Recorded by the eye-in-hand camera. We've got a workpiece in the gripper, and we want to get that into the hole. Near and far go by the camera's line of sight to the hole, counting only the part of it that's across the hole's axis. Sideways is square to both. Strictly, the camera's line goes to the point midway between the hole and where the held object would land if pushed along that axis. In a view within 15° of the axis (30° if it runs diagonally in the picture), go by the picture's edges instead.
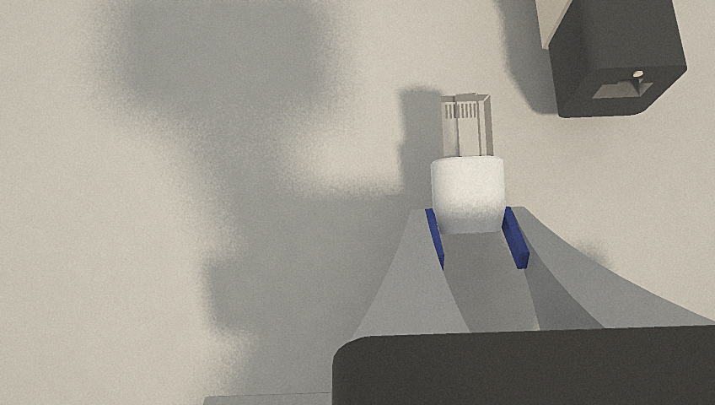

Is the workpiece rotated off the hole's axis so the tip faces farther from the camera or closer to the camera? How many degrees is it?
Closer, 12°
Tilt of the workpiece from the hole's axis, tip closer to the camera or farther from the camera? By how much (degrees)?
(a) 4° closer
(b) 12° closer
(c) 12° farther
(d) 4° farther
b
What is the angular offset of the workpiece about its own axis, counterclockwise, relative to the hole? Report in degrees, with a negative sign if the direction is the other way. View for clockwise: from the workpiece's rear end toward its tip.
-1
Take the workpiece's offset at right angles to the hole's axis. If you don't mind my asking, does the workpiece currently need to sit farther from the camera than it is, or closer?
farther
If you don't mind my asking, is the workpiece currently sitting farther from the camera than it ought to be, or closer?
closer
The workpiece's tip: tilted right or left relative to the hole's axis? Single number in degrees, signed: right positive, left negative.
4
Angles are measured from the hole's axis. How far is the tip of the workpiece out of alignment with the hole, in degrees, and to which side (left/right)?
4 degrees, right
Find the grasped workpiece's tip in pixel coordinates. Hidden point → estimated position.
(462, 98)
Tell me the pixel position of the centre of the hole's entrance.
(621, 90)
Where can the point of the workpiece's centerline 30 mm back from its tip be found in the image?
(469, 223)
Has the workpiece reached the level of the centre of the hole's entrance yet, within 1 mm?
Yes
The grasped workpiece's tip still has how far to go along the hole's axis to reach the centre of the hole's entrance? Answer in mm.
1 mm
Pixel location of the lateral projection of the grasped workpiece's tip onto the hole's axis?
(622, 94)
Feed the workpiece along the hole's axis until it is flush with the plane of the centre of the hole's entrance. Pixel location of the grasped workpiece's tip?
(462, 95)
